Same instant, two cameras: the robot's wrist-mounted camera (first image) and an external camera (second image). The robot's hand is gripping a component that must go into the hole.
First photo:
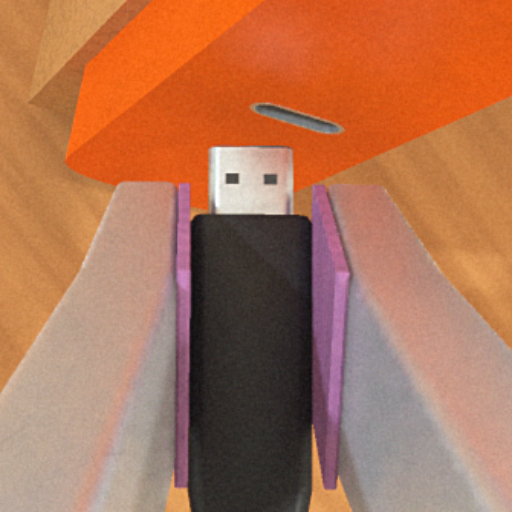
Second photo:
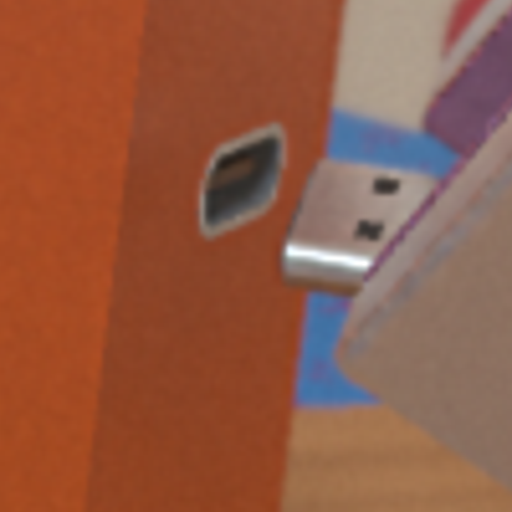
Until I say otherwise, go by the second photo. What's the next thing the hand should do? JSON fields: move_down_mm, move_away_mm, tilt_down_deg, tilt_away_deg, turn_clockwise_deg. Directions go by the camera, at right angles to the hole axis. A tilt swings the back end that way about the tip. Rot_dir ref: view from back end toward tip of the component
{"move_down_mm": -1.2, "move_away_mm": 3.9, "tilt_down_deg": 3, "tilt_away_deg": -10, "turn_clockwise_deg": 19}
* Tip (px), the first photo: (250, 147)
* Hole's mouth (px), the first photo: (297, 118)
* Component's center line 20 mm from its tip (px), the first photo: (249, 354)
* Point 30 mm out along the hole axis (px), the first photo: (242, 419)
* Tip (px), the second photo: (297, 221)
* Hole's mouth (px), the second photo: (241, 180)
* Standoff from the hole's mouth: 4 mm
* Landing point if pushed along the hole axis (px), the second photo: (206, 201)
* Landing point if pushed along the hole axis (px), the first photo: (258, 107)
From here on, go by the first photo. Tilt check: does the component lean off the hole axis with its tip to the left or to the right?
Left
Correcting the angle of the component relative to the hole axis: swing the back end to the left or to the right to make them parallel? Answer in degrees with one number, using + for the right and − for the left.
-10.1
